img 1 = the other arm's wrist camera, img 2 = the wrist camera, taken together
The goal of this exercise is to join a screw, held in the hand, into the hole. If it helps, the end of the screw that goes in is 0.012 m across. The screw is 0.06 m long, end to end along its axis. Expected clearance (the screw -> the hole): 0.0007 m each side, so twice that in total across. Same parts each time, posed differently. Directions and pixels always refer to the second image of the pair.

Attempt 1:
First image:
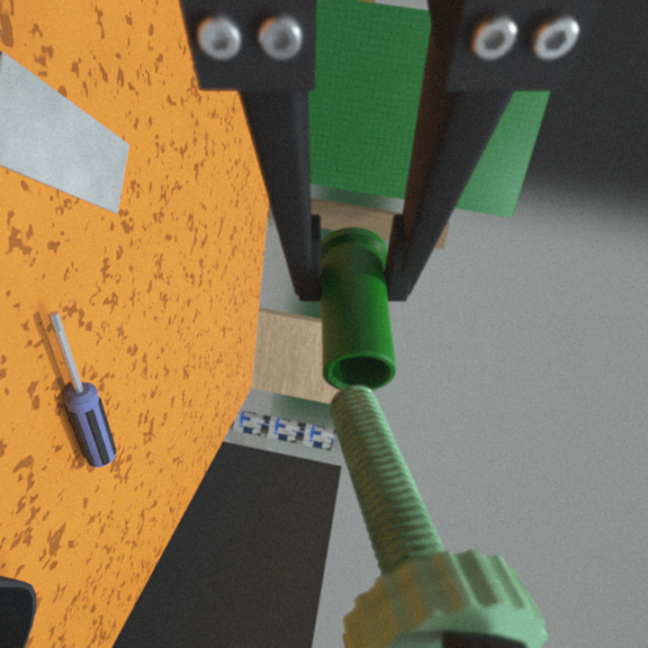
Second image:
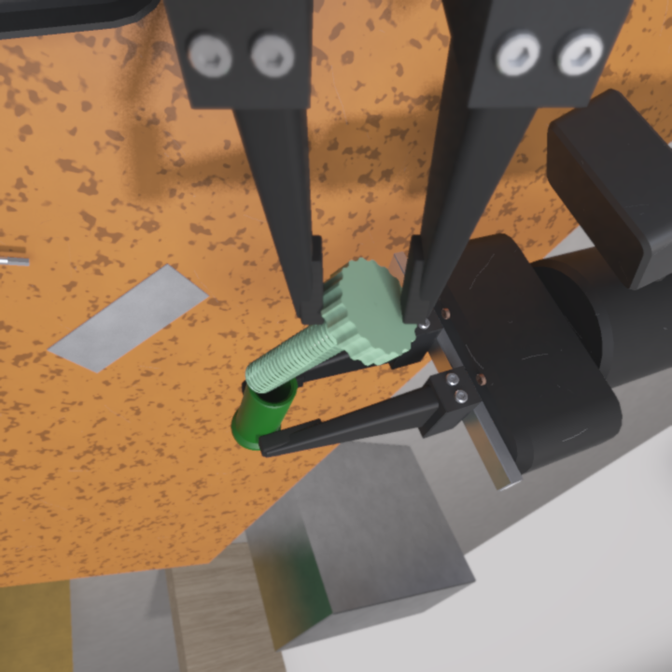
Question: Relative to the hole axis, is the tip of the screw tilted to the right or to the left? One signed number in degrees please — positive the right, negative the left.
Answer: -24
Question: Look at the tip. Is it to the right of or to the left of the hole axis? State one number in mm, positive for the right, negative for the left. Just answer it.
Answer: -5.6
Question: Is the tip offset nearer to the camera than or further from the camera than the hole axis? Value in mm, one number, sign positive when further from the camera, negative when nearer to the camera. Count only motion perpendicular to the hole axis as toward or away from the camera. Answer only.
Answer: -1.9
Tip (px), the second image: (258,377)
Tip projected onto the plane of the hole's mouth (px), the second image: (256,383)
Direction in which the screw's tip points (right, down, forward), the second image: [-0.64, 0.38, 0.67]
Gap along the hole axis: 4.9 mm

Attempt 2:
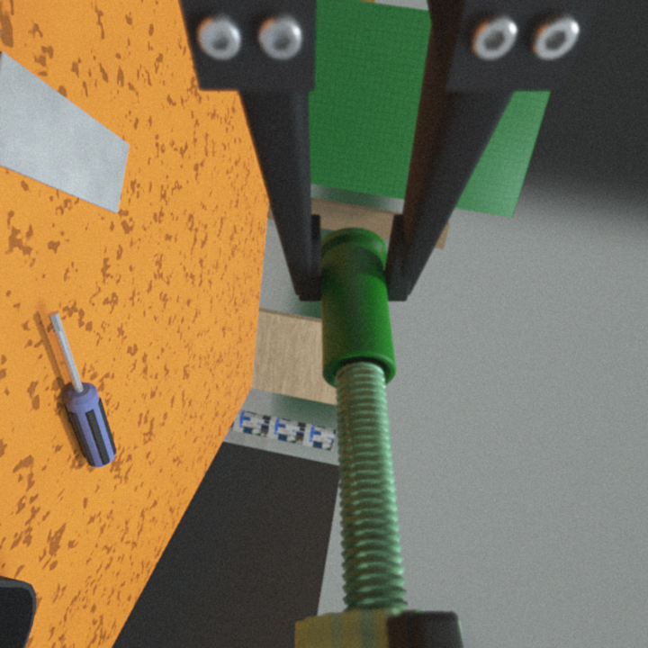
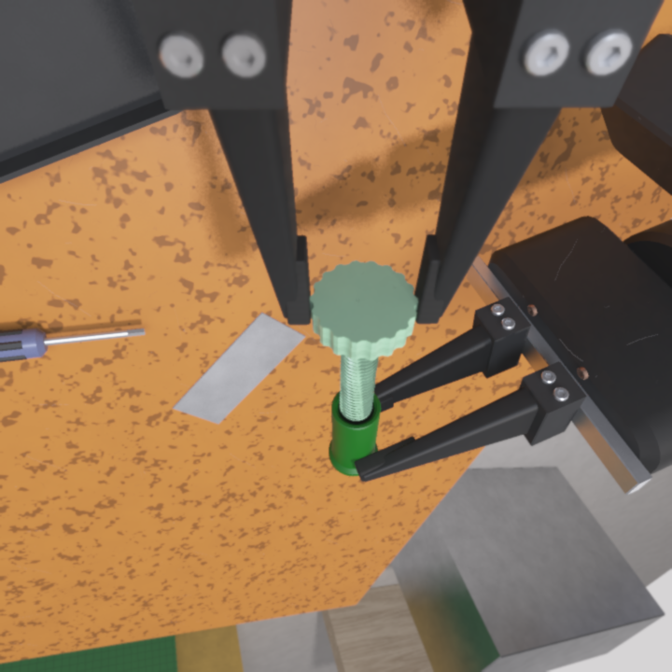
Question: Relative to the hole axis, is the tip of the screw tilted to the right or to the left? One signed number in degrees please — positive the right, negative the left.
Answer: 0
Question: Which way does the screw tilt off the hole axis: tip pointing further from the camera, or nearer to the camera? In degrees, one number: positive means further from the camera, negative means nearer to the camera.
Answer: 0
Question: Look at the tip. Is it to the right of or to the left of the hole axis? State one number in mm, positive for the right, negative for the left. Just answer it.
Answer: -0.1
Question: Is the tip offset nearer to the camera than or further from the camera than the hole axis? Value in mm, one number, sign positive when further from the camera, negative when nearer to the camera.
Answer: -0.1
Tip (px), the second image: (355,406)
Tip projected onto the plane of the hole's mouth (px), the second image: (355,406)
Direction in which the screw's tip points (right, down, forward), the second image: [0.00, 0.59, 0.81]
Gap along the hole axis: 0.2 mm

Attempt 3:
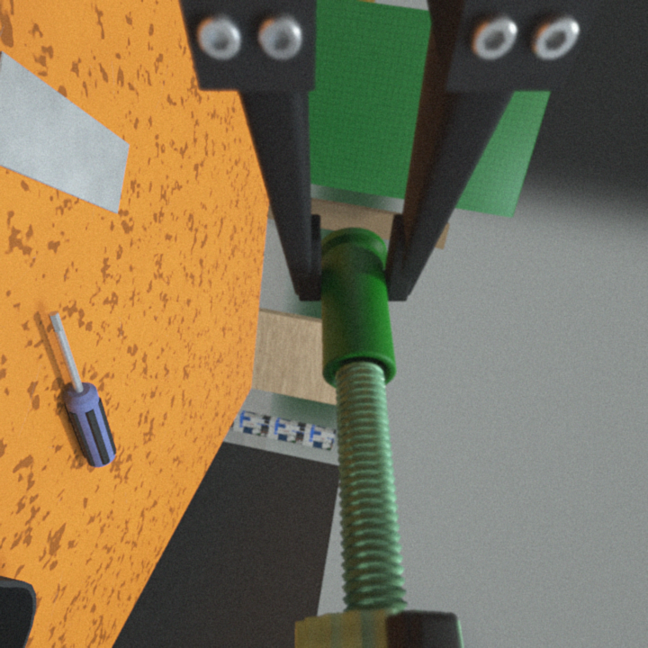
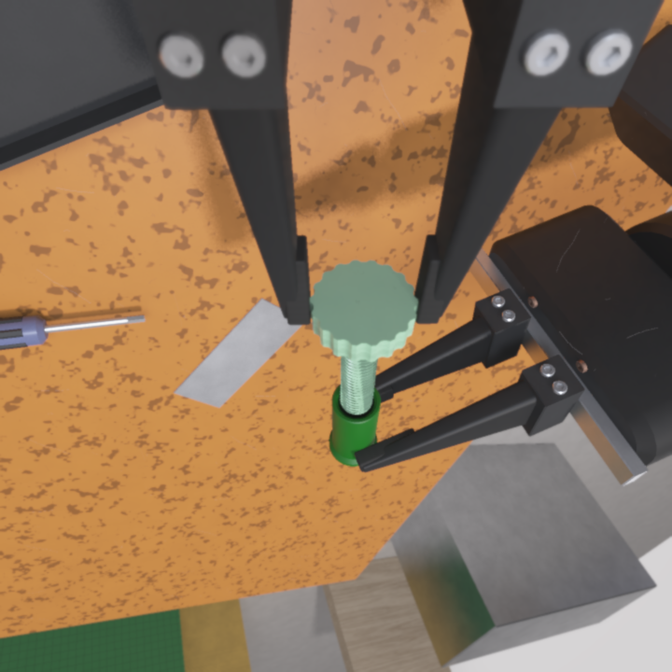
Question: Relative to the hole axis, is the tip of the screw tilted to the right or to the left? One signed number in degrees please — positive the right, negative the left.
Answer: 0
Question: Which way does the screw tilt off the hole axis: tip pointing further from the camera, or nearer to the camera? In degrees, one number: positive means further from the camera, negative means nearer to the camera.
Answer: 0
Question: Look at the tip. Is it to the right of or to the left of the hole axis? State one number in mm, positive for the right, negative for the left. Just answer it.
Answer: 0.0
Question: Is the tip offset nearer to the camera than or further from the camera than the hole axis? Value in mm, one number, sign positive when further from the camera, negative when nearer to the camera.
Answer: 0.0
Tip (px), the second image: (356,400)
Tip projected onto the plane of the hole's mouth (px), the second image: (356,400)
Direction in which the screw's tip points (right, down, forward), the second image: [0.00, 0.54, 0.84]
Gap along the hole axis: 0.2 mm

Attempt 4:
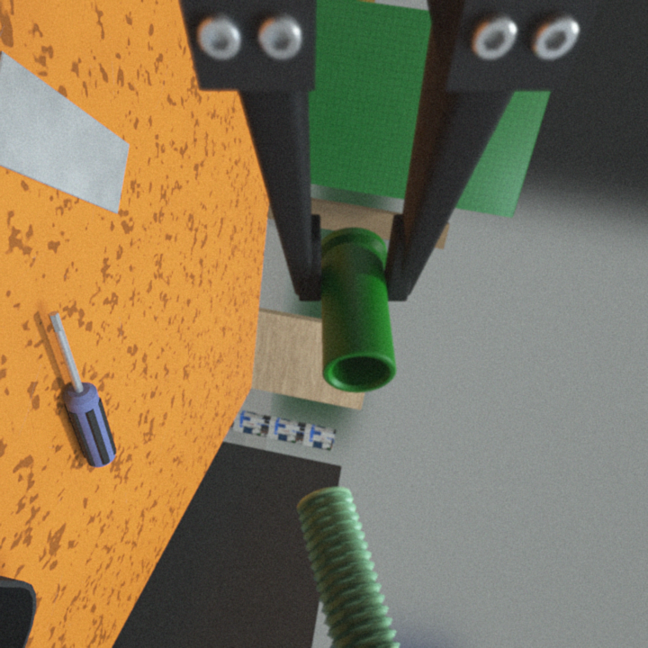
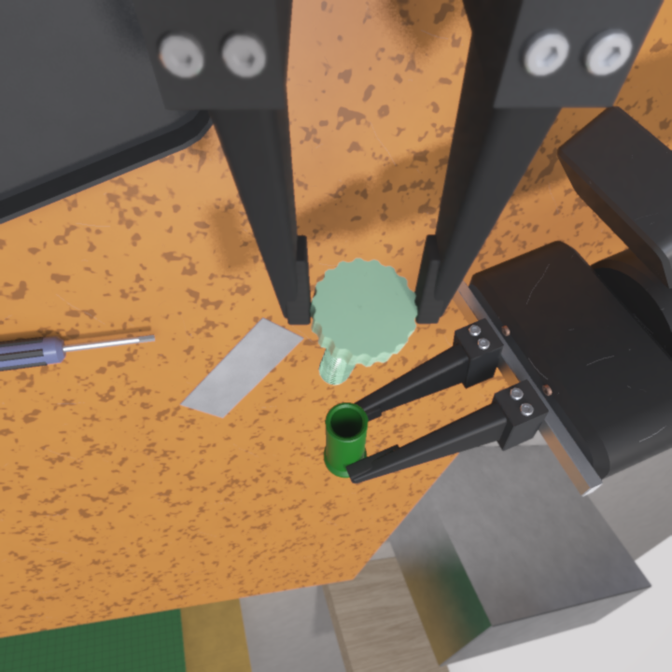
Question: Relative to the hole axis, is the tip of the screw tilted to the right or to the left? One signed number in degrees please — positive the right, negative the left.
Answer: -9
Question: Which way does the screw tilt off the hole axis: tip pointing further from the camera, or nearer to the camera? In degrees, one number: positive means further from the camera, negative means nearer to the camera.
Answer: 12
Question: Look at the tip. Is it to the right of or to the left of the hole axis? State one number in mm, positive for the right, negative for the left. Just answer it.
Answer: -5.3
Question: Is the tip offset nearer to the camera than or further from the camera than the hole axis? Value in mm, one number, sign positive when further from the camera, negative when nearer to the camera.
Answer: 7.6
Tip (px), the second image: (334,370)
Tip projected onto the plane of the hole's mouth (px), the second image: (334,404)
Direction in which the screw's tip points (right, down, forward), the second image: [-0.14, 0.34, 0.93]
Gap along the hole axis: 29.7 mm

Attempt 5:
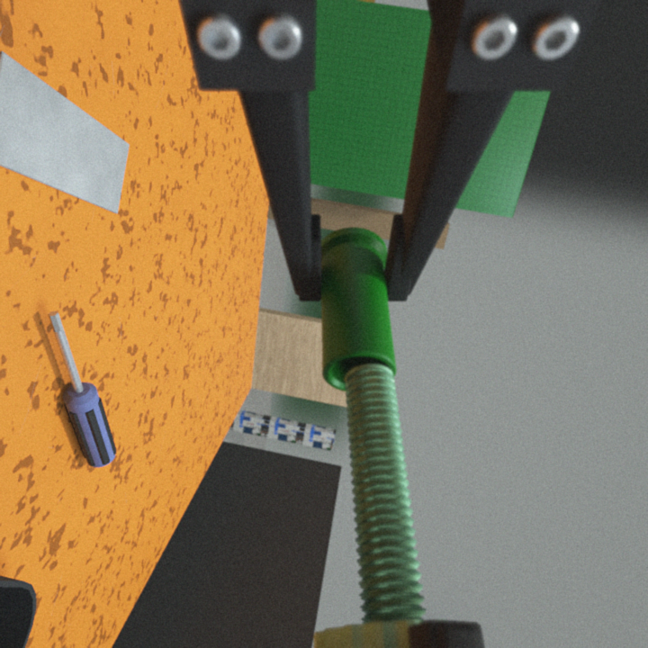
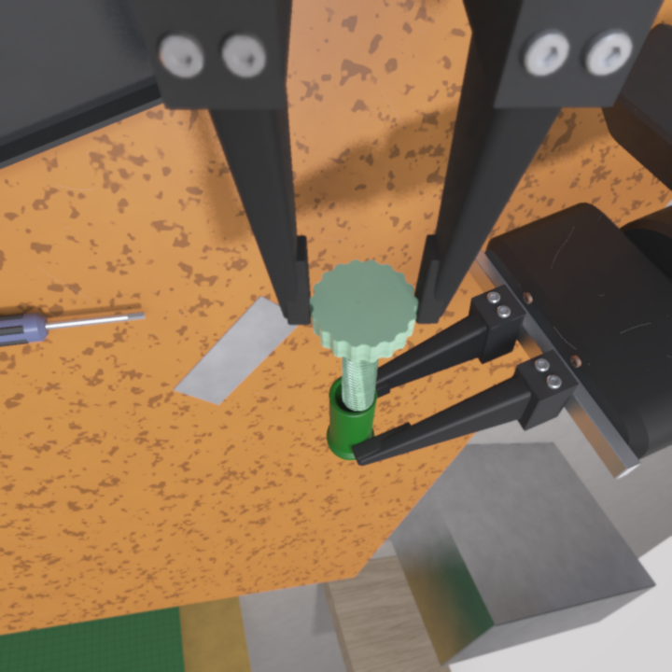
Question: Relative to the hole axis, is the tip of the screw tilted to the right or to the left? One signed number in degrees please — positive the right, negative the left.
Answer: 1
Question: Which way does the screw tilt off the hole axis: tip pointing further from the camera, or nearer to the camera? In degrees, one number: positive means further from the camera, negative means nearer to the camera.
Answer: 2
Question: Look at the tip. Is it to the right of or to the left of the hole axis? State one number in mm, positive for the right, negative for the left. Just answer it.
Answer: 1.9
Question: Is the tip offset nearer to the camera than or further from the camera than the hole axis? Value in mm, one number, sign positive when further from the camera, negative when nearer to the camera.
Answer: -1.5
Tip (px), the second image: (358,396)
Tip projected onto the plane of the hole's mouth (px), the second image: (357,398)
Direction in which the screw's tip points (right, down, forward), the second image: [0.01, 0.52, 0.85]
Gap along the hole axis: 1.4 mm

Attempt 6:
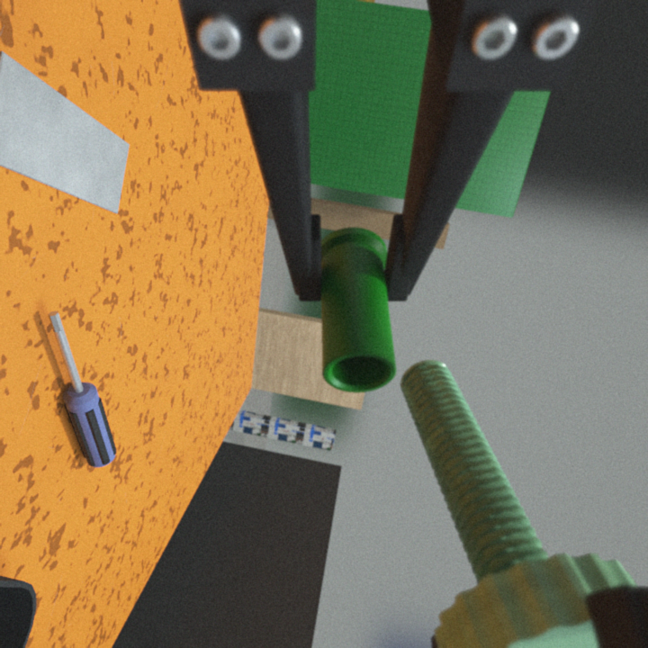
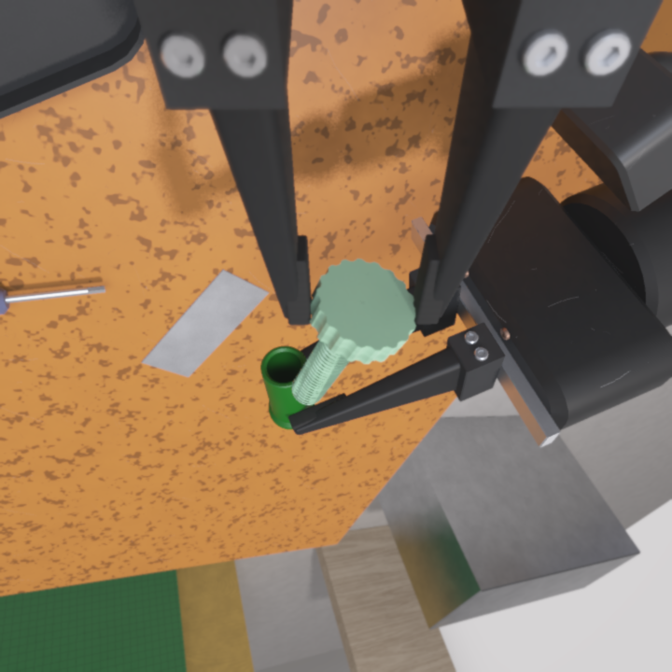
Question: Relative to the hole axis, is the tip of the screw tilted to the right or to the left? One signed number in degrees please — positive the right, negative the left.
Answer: -18
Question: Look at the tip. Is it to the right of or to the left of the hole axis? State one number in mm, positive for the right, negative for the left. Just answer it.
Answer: 7.0
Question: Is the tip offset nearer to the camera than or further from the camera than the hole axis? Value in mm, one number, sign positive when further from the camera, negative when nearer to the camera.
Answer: -13.6
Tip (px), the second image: (306,390)
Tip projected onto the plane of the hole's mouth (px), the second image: (307,395)
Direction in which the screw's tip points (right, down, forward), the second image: [-0.32, 0.47, 0.82]
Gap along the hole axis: 4.2 mm
